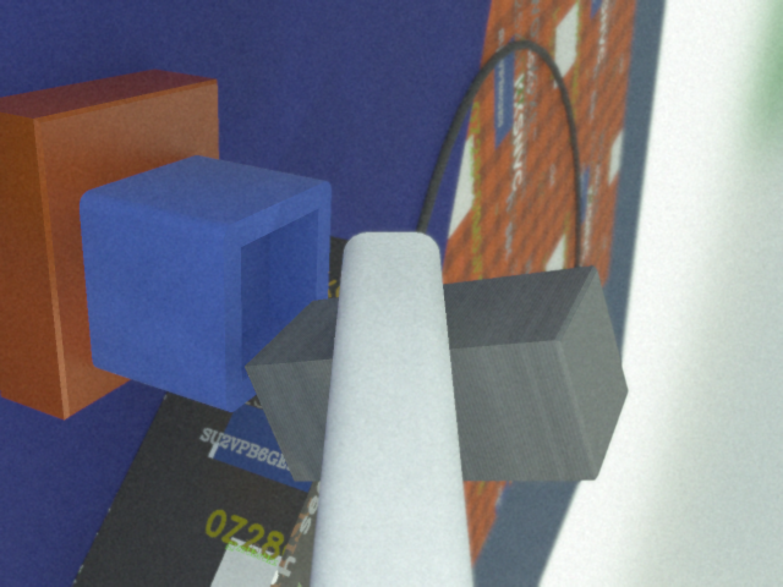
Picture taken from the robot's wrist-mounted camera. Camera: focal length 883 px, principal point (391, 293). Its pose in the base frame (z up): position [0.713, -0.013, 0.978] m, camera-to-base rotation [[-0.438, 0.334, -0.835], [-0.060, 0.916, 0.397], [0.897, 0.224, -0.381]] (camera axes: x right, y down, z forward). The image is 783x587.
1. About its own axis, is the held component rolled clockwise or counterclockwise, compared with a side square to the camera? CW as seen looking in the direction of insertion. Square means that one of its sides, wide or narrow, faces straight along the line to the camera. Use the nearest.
counterclockwise

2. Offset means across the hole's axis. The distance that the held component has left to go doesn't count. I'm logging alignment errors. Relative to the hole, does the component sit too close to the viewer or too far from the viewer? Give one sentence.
It sits too far from the viewer.

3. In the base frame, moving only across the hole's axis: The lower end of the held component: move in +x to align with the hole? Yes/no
no

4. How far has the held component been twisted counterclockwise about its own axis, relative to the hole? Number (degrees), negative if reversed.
8

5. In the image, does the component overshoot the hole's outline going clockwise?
No.

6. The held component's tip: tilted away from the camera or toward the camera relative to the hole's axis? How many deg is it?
away, 11°

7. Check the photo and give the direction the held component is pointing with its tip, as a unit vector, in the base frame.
[-0.01, 0.35, -0.94]

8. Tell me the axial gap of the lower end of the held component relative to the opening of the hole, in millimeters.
6.8 mm

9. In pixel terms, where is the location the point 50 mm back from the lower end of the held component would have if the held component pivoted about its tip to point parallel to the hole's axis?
(562, 468)

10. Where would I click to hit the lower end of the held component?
(301, 388)

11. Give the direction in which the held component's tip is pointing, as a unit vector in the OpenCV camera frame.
[-0.86, 0.11, 0.50]

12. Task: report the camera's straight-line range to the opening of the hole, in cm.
16.4 cm

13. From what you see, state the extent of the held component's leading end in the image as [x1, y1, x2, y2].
[244, 305, 348, 476]

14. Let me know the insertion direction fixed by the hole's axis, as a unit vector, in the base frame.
[0.00, 0.00, -1.00]

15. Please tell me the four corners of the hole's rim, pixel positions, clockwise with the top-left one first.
(240, 247), (318, 208), (315, 329), (242, 381)

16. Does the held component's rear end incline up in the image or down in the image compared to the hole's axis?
up

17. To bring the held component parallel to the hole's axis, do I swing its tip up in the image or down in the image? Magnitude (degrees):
up, 17°

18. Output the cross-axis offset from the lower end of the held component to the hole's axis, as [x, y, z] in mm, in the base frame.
[-3.6, -16.5, 0.0]

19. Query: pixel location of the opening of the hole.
(281, 292)
